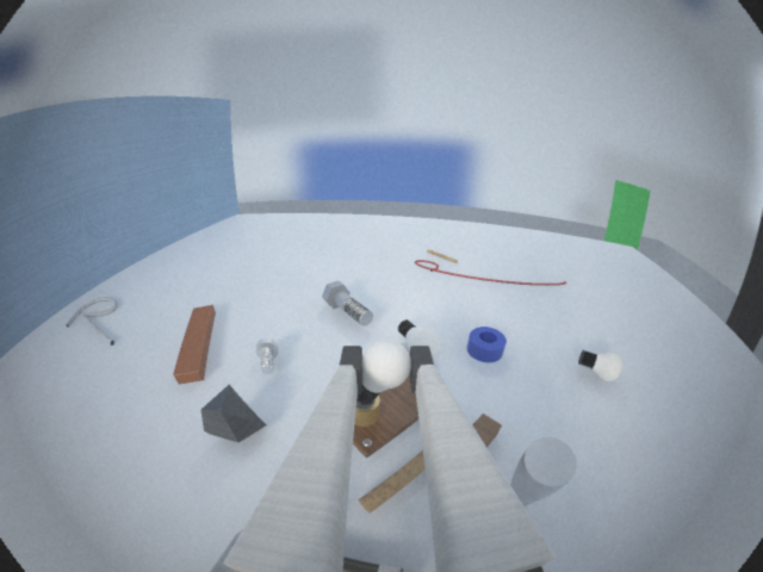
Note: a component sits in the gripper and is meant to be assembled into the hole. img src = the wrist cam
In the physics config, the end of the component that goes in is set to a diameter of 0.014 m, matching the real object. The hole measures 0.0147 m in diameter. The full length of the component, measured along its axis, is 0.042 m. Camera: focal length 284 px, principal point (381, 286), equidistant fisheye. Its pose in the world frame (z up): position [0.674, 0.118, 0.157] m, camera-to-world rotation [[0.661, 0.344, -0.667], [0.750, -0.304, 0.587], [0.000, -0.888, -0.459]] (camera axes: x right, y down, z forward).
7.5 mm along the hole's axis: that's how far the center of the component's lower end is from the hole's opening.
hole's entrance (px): (363, 399)
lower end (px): (362, 396)
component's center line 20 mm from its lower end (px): (378, 375)
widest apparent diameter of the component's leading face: 23 px
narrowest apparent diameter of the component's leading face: 16 px
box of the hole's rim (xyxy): [351, 390, 375, 408]
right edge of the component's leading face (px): (373, 398)
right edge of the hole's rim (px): (375, 398)
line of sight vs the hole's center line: 40°
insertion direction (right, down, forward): [0.00, 0.89, 0.46]
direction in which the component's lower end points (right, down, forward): [-0.45, 0.78, 0.44]
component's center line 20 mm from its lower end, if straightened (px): (361, 372)
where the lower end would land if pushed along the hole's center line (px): (363, 404)
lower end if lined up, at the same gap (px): (362, 391)
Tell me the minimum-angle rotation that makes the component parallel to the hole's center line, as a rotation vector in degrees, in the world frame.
[19, -19, 0]
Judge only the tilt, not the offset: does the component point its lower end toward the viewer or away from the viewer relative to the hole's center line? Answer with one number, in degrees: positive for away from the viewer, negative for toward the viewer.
+5
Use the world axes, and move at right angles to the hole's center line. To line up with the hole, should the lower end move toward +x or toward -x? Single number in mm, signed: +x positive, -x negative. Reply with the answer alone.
-2.7
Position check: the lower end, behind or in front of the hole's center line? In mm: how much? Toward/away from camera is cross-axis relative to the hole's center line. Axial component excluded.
3.5 mm in front
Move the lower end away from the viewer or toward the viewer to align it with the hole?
away
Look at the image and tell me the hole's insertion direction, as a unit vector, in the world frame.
[0.00, 0.00, -1.00]
